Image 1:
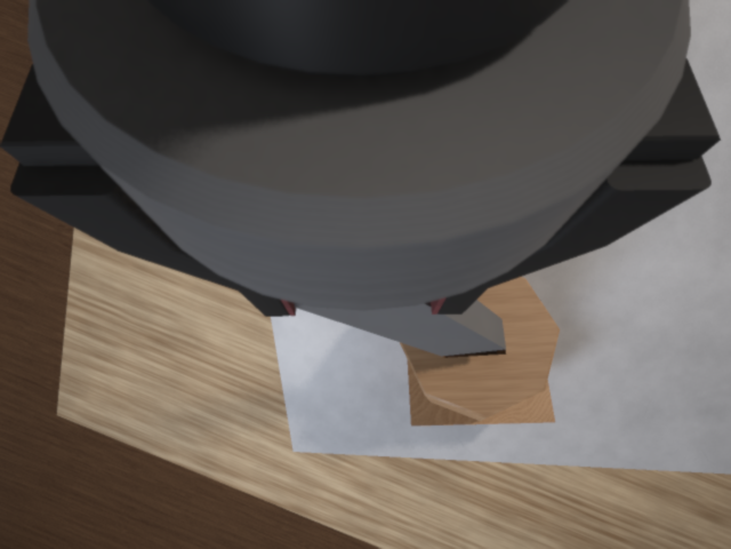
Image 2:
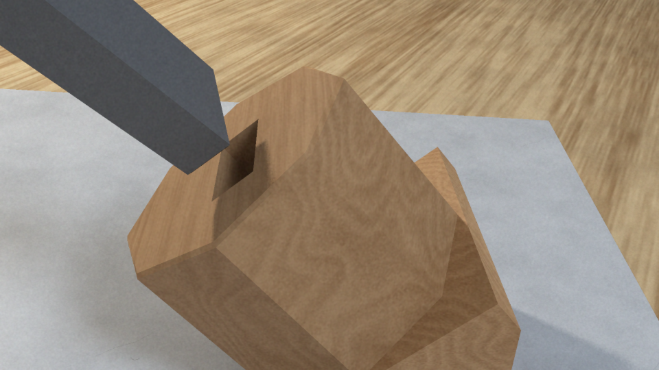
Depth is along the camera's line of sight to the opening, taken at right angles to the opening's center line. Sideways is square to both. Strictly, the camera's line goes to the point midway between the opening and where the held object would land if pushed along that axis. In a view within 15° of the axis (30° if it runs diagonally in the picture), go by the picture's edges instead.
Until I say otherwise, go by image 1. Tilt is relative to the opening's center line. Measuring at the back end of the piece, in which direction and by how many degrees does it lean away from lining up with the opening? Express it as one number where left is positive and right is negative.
+19.6°
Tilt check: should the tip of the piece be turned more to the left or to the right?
left
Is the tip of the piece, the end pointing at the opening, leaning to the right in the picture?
Yes
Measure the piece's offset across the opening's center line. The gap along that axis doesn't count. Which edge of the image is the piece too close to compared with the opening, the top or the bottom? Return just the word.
bottom
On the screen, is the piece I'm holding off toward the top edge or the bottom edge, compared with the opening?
bottom
